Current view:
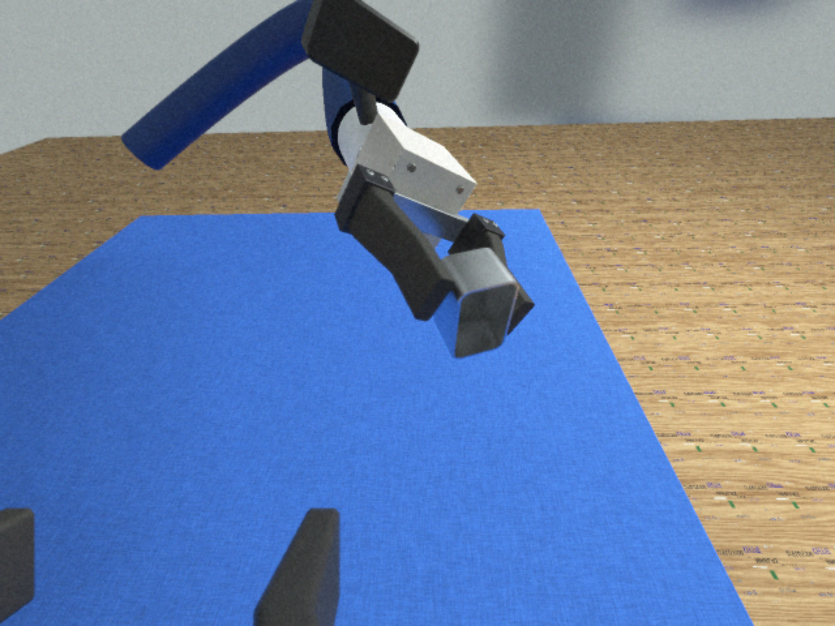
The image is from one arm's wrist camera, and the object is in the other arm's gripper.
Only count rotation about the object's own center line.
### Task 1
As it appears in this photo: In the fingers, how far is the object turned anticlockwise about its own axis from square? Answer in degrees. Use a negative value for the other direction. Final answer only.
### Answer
31
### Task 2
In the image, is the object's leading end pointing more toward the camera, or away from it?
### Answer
toward
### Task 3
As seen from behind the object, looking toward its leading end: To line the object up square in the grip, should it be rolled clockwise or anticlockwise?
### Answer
anticlockwise
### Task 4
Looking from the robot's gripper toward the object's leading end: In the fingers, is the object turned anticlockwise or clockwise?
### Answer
clockwise
